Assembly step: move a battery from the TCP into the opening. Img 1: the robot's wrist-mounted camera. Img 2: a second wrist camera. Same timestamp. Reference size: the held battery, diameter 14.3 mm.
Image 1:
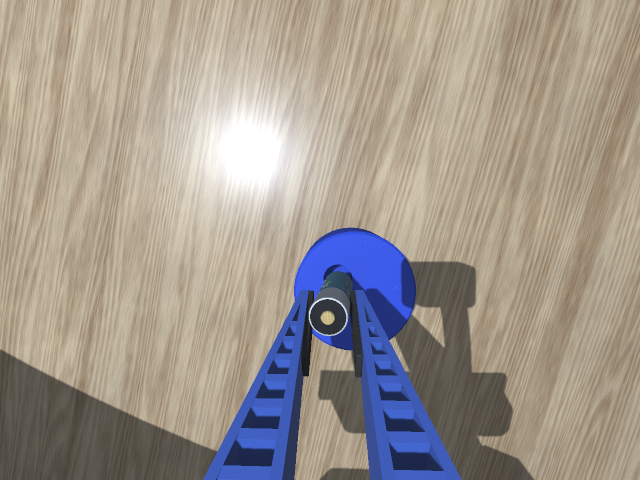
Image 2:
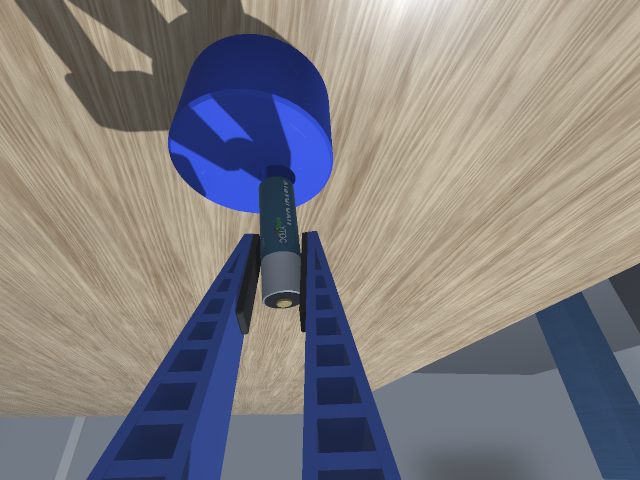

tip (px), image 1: x=338, y=284
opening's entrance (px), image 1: x=337, y=278
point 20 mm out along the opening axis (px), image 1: x=338, y=287
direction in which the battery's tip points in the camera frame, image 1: [0.13, -0.09, 0.99]
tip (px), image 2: x=276, y=188
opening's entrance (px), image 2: x=277, y=178
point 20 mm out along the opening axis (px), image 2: x=275, y=214
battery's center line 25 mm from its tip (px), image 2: x=279, y=238
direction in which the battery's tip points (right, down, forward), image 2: [-0.12, -0.83, 0.54]
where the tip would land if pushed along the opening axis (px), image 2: x=276, y=175
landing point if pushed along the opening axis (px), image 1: x=338, y=281

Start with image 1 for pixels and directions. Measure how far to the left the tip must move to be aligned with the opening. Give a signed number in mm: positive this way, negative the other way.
+0.1

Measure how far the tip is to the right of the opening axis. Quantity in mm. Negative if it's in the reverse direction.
+0.1

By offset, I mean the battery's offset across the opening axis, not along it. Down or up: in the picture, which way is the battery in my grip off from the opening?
down

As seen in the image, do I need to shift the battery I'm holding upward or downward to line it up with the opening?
upward

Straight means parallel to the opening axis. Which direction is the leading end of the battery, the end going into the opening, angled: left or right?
right

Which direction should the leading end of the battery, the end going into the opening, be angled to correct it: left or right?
left
